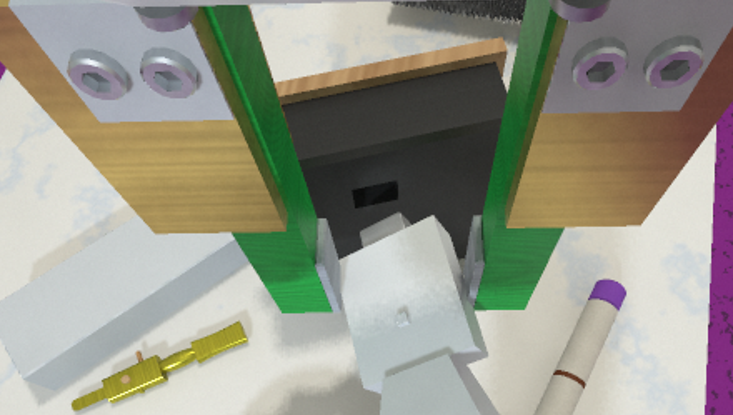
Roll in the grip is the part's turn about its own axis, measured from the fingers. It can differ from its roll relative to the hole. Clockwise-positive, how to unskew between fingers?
+23°
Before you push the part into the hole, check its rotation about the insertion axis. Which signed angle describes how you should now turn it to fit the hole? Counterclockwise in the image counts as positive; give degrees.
-23°
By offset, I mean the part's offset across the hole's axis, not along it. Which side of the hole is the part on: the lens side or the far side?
the lens side
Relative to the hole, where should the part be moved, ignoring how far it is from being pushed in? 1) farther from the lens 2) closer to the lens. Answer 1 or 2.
1
